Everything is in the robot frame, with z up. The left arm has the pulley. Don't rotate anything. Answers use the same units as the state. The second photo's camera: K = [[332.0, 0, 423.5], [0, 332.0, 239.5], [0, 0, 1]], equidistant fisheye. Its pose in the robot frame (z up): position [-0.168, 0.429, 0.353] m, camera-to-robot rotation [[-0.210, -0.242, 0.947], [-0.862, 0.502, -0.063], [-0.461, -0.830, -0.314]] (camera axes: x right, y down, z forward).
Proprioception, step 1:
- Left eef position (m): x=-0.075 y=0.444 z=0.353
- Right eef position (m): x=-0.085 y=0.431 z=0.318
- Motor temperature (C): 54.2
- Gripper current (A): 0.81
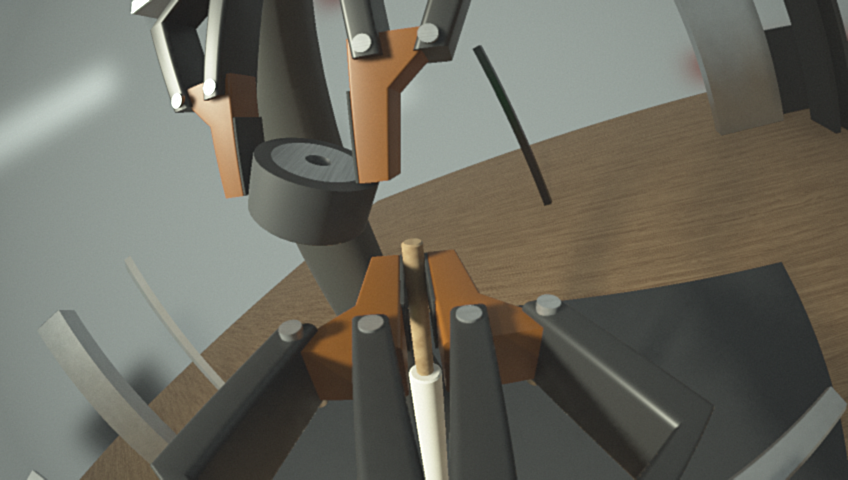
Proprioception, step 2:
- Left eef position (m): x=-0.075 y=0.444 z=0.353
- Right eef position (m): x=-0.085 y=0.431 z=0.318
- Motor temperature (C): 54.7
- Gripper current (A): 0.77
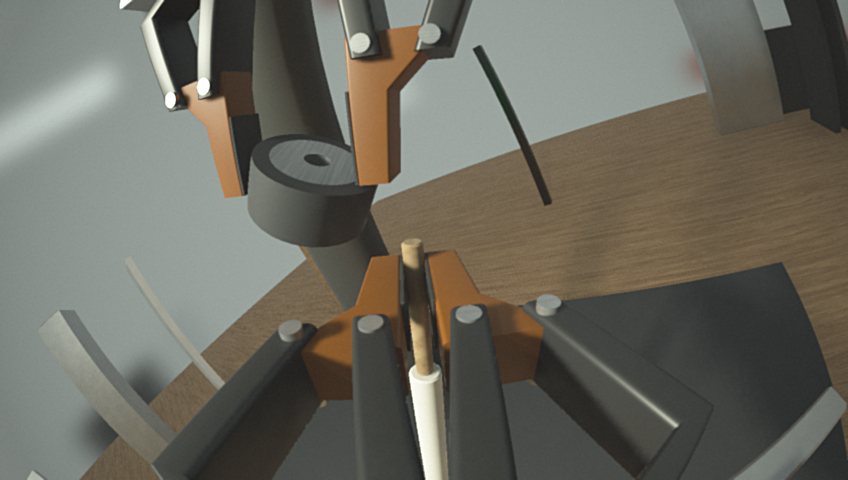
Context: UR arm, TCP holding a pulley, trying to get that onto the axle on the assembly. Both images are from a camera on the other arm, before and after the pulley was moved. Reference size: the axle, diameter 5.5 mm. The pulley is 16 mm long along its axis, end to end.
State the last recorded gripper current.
0.77 A
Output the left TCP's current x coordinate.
-0.075 m
